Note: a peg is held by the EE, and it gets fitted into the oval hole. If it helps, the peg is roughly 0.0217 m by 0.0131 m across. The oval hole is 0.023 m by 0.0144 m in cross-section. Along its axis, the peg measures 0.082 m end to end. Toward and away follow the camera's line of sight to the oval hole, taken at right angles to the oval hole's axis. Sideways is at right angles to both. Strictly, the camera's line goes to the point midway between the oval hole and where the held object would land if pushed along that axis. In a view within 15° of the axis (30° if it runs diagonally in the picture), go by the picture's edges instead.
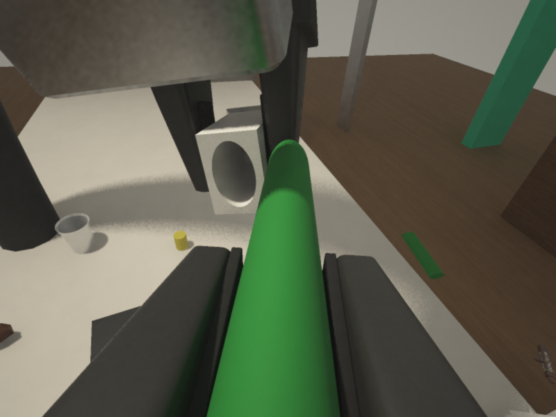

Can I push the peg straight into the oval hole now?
No. Tilt the peg's rear end 5° to the left and 4° further from the camera, pivoting on its tip. Turn it 9° anticlockwise, as seen from its rear end. Shift the peg 14.7 mm to the left and 10.3 mm further from the camera. Then push it straight in.
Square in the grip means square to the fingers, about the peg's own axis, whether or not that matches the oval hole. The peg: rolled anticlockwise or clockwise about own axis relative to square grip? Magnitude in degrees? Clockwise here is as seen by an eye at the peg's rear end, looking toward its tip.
0°
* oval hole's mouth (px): [234, 175]
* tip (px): [288, 174]
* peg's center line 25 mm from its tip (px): [285, 212]
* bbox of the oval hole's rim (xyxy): [211, 141, 256, 206]
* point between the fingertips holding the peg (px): [282, 270]
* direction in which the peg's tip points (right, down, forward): [0.05, -0.46, 0.89]
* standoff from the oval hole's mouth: 0.9 mm
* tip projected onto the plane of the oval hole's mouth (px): [288, 173]
